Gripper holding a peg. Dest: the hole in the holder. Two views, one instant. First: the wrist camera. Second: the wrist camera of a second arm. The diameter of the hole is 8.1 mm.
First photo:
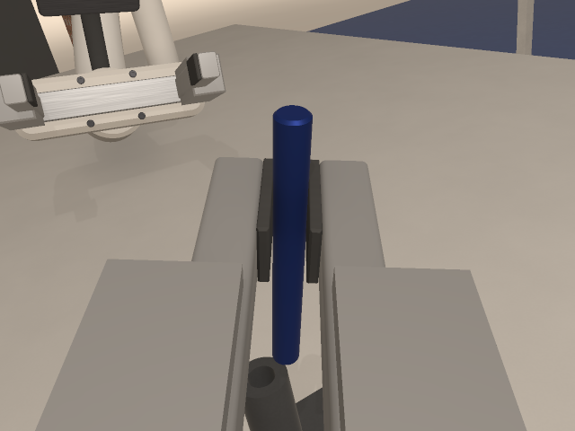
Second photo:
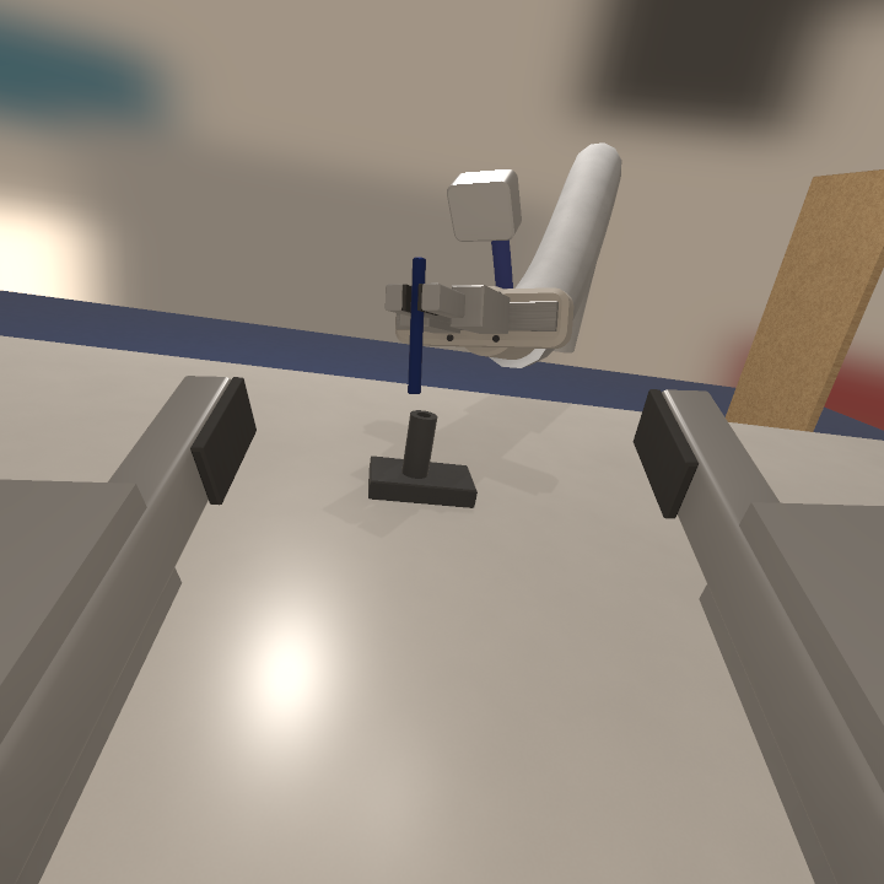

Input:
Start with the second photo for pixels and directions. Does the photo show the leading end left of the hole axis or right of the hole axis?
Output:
Left
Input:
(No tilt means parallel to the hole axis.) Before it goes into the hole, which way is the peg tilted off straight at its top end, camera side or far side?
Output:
Far side
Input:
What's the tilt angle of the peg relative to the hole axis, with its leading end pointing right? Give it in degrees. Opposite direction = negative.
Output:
6
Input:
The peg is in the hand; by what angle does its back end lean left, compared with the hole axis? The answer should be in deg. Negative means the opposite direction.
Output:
6
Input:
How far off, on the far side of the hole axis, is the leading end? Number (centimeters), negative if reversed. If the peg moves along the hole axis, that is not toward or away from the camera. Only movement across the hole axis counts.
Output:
0.57
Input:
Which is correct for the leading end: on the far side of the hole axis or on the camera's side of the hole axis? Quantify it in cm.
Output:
Far side, 0.57 cm
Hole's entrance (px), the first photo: [261, 376]
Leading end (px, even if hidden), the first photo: [285, 355]
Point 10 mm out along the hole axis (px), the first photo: [254, 350]
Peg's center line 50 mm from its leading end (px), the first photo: [289, 211]
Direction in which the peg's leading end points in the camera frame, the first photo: [-0.02, 0.78, 0.63]
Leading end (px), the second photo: [414, 393]
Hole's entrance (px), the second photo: [423, 414]
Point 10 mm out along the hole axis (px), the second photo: [426, 397]
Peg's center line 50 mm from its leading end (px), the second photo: [417, 301]
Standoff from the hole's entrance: 0.93 cm
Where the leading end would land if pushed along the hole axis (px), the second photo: [411, 409]
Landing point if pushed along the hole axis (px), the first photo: [291, 379]
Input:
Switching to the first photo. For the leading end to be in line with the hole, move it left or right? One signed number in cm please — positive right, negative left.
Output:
-0.80
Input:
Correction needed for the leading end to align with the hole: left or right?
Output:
Left
